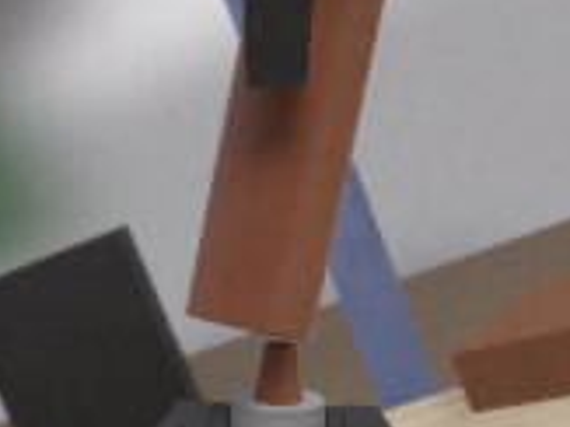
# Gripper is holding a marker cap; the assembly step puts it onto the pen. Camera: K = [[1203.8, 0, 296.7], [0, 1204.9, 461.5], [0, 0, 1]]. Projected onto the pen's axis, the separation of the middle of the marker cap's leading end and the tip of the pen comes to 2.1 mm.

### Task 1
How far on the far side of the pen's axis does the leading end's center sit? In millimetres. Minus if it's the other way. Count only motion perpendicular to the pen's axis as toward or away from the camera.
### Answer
-0.2
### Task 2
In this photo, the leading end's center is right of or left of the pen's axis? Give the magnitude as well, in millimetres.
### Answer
Left, 4.1 mm
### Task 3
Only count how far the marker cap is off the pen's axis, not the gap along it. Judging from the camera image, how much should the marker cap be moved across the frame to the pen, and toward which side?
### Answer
4.1 mm toward the right
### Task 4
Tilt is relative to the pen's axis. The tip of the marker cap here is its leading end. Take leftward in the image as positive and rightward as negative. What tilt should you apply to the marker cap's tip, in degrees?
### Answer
-10.5°
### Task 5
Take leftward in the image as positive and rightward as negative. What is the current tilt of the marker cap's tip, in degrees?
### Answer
10.5°
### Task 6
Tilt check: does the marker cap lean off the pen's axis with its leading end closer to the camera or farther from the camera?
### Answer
Closer
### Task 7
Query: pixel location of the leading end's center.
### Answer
[248, 328]
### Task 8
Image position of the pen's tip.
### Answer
[279, 344]
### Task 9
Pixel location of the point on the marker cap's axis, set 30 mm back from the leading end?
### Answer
[298, 87]
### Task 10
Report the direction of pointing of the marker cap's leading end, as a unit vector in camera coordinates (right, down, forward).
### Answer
[-0.21, 0.97, 0.14]
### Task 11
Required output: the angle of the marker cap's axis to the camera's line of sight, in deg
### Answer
87.9°
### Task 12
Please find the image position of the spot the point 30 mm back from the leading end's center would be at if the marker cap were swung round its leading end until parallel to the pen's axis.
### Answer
[253, 78]
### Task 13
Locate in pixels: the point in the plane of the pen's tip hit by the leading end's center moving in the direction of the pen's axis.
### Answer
[247, 344]
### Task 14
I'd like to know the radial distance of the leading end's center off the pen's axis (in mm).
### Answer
4.1 mm
